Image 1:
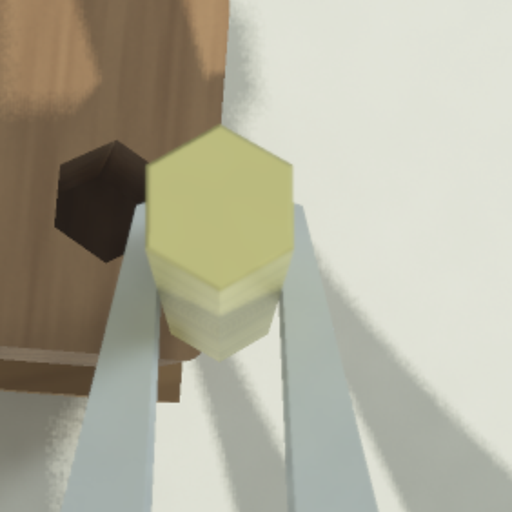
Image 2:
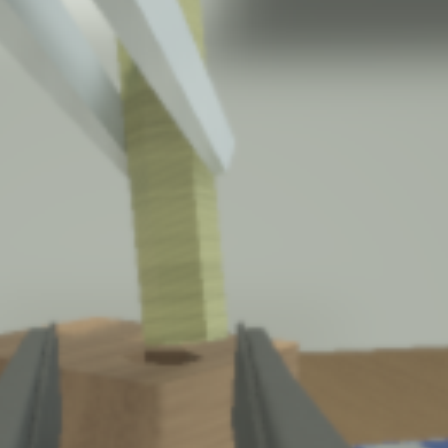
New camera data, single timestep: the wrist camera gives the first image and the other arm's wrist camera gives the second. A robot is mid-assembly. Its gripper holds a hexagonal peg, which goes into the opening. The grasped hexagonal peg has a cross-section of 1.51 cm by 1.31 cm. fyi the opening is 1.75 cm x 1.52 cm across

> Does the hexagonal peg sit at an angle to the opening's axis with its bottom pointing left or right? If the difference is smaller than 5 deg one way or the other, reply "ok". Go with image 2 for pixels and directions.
right

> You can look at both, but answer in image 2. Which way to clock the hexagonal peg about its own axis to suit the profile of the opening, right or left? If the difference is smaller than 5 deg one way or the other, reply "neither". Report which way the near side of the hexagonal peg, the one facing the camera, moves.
neither

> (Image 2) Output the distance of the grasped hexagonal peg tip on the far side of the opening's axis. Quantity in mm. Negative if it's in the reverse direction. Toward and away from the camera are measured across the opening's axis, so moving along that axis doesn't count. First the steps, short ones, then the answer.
Bottom at (186, 342), opening at (162, 356)
Gap along the axis ≈ 6.8 mm
Pushed straight in, it lands at (185, 379)
Its miss has a component of 21.7 px to the near side
Scale that way ≈ 1.08 px/mm
Offset = 21.7 / 1.08 = 20.1 mm
Answer: -20.1

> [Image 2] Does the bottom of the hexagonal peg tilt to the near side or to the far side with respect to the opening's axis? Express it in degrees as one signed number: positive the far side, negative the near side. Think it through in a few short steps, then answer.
If it were straight, the hexagonal peg would be seen about 80° from end-on
It's seen about 88° from end-on
Its top leans 88 - 80 = 8° to the far side, so its bottom points to the near side
Answer: -8
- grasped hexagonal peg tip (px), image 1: (219, 306)
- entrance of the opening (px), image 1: (111, 200)
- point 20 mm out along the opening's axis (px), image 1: (124, 178)
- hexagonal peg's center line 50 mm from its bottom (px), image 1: (219, 240)
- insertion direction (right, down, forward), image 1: [-0.16, 0.17, 0.97]
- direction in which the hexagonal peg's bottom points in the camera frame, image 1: [0.00, 0.23, 0.97]
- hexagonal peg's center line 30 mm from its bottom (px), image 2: (171, 171)
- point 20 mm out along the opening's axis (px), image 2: (163, 257)
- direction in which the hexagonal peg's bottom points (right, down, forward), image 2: [0.09, 0.99, 0.10]
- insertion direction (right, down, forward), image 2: [-0.01, 0.97, 0.24]
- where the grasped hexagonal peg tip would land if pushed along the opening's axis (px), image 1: (211, 309)

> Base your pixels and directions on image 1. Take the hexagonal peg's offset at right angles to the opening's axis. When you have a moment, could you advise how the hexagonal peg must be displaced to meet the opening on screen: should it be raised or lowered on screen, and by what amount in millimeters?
Raised, 15.0 mm

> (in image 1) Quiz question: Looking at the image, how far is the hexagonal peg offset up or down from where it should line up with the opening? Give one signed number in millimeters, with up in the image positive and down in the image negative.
-15.0 mm
